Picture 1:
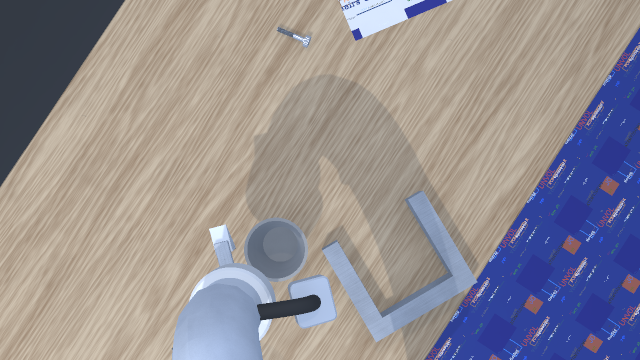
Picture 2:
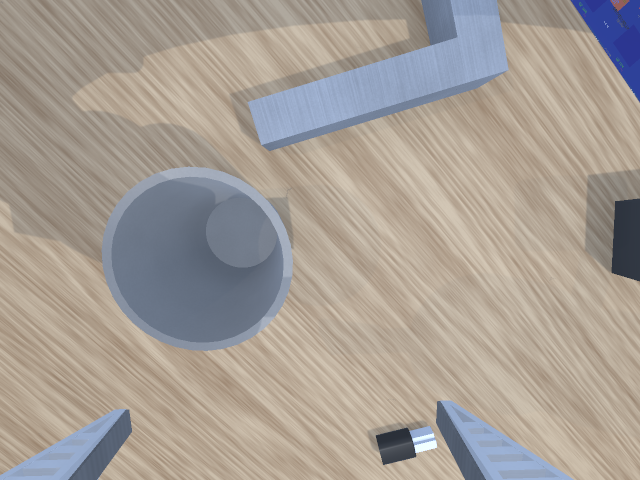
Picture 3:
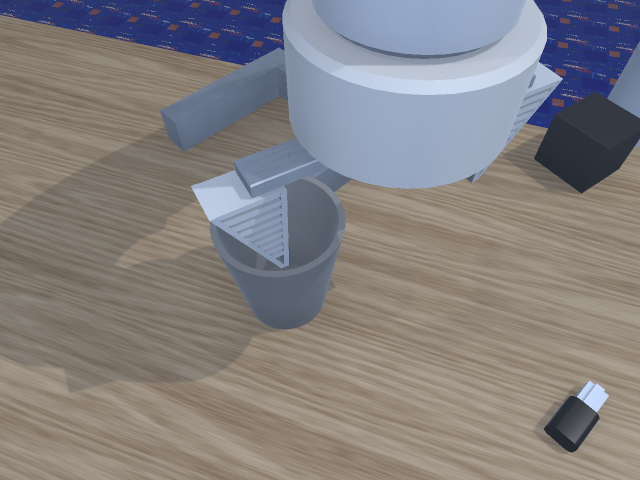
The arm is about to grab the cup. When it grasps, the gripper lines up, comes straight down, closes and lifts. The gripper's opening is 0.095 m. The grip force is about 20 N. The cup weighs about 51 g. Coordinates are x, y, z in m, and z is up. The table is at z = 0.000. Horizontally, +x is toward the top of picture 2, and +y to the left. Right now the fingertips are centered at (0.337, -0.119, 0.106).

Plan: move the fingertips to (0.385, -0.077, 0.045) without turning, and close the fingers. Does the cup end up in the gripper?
Yes.

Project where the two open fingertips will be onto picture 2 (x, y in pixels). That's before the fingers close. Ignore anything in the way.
(104, 235) and (306, 232)
